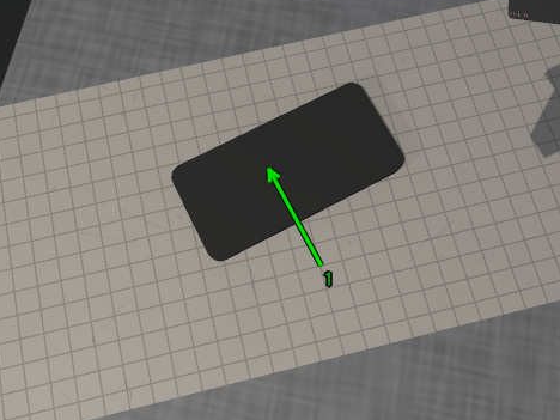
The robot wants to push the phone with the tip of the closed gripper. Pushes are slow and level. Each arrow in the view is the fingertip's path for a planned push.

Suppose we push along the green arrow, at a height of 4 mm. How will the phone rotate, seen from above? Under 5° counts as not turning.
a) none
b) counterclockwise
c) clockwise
c
